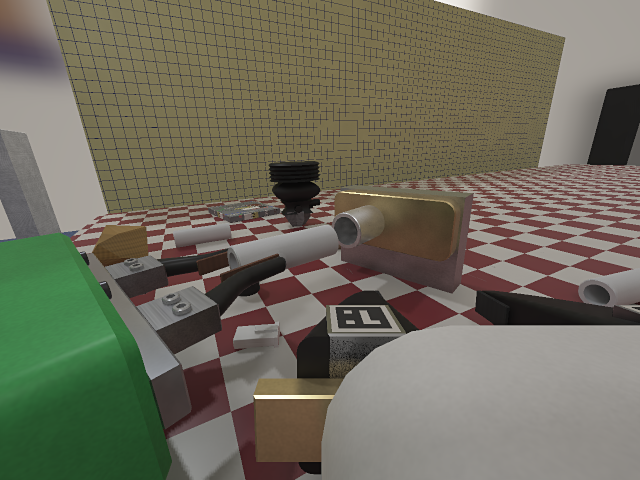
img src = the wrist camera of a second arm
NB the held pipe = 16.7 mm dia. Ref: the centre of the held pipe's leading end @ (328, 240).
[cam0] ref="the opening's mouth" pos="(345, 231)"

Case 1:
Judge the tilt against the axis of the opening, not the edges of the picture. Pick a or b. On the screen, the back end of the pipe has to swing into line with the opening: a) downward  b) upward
a

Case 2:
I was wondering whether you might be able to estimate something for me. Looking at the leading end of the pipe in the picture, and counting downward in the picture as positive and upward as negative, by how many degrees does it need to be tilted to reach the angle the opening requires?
-6°

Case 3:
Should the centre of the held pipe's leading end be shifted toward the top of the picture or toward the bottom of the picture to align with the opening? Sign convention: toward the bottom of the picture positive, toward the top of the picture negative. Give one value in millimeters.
-1.2

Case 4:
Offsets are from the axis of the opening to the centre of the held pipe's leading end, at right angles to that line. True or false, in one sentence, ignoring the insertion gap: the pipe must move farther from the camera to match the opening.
True, it must move farther from the camera.

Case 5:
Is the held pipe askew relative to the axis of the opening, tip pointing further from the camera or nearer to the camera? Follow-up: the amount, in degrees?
10 degrees nearer

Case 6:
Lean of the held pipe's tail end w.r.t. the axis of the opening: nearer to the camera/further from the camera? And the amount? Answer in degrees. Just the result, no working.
10 degrees further

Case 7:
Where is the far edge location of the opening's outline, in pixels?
(335, 235)

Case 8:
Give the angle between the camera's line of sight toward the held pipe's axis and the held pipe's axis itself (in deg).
54

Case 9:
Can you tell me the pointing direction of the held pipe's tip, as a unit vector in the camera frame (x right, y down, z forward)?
[0.80, -0.21, 0.56]

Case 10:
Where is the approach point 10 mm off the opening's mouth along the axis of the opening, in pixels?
(334, 235)

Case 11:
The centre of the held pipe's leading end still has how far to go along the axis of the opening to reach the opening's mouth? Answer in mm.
18.7 mm

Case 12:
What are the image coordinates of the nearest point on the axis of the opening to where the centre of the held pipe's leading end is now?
(324, 239)

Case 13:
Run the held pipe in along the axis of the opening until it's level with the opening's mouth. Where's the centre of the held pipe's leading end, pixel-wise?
(349, 231)
